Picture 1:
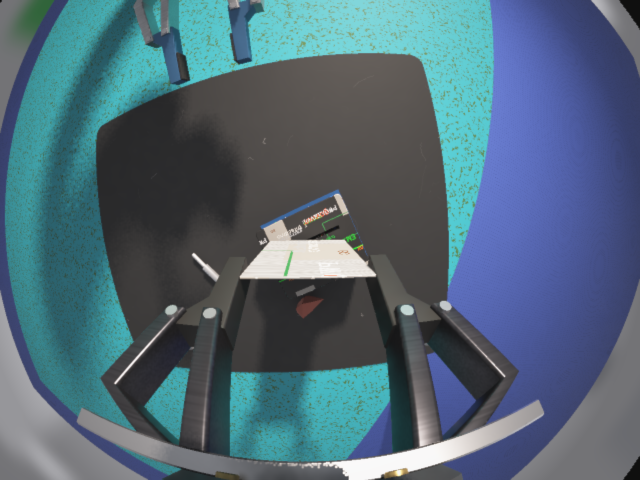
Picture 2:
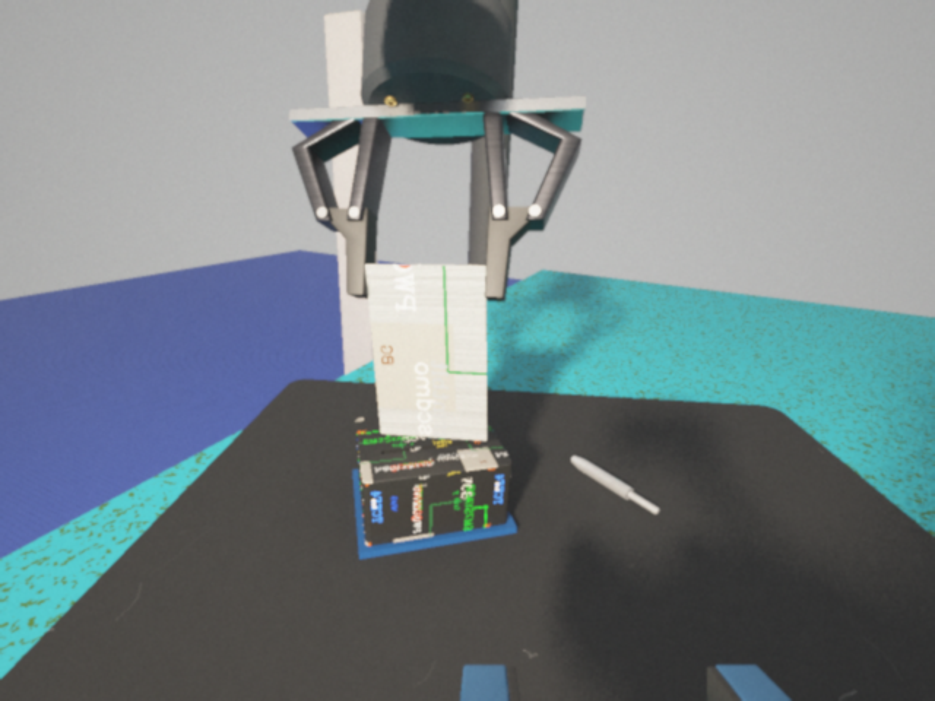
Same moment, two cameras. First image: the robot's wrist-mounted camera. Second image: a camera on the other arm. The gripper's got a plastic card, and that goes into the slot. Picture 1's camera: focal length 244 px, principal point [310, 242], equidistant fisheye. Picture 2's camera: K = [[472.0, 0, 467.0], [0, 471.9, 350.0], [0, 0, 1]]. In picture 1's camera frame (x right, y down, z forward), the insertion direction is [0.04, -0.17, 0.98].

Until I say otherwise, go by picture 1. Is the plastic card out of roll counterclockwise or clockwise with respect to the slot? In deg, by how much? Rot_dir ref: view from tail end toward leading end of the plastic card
Clockwise, 24°
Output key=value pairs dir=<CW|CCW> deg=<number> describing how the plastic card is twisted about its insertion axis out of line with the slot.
dir=CW deg=24
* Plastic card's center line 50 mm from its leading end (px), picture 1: [307, 256]
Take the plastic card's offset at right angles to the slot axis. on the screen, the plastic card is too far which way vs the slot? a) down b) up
b
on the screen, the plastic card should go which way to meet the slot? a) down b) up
a
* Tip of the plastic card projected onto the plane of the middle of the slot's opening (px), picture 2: [433, 447]
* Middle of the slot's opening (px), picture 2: [437, 446]
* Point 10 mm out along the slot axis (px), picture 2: [437, 429]
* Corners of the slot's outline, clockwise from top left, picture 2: [381, 451], [488, 439], [490, 441], [381, 454]
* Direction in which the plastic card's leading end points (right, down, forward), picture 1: [-0.02, -0.17, 0.99]
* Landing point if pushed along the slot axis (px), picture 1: [307, 239]
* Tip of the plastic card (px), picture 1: [307, 241]
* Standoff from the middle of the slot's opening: 6.2 mm
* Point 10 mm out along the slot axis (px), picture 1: [304, 244]
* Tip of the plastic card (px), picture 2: [433, 437]
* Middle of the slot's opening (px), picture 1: [305, 241]
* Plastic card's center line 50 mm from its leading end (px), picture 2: [428, 342]
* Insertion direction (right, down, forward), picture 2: [-0.04, 0.93, 0.35]
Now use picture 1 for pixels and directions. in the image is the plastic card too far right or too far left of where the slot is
too far right
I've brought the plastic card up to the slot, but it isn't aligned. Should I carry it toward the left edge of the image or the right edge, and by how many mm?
The left edge, 1.7 mm
